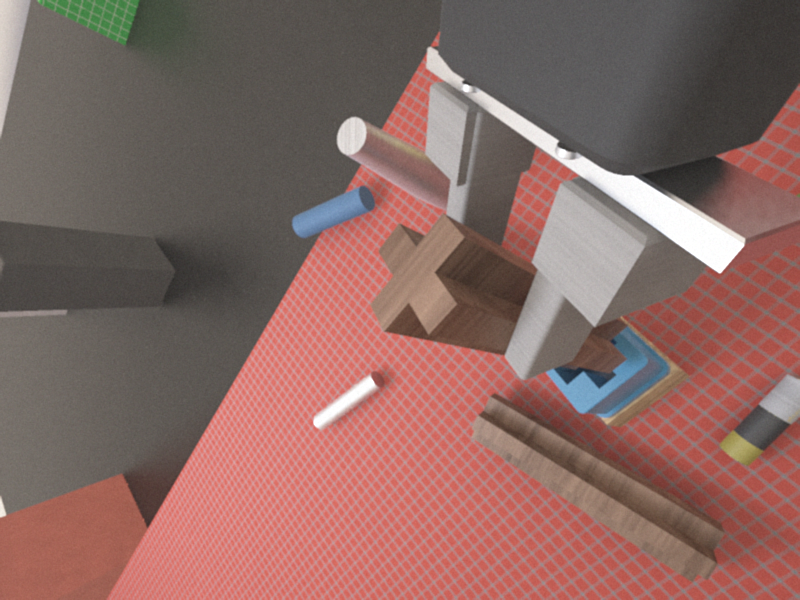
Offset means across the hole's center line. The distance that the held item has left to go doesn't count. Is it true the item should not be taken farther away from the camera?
No
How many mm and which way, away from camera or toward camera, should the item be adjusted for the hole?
5 mm away from the camera.
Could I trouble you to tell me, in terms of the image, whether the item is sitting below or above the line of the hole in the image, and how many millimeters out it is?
Above, 9 mm
